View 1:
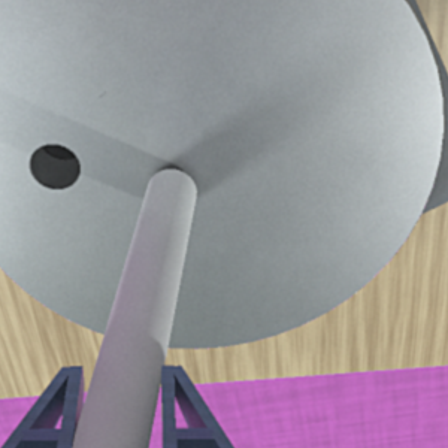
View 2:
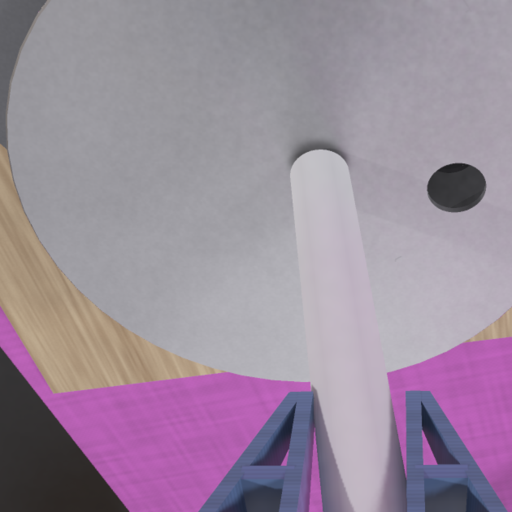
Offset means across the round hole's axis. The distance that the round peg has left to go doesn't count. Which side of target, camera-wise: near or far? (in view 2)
Near.
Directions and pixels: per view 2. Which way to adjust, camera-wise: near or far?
Far.
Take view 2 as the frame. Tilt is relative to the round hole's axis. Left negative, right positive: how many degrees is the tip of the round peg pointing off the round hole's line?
-6°
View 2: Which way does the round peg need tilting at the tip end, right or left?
Right
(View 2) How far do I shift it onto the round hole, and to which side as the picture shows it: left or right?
27.1 mm to the right
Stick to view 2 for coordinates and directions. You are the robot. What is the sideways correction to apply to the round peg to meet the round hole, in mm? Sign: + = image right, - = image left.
+27.1 mm
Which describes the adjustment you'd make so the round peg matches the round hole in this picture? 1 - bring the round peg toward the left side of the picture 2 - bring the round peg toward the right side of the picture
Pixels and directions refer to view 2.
2
